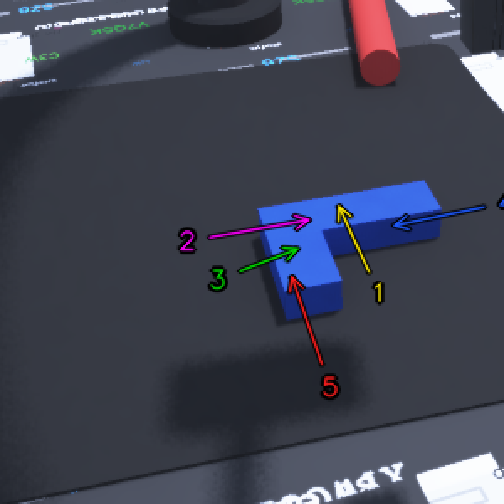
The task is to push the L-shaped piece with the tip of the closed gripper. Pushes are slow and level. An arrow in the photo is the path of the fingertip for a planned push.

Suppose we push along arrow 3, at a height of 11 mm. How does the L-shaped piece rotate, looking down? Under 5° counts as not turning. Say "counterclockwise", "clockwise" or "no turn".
no turn
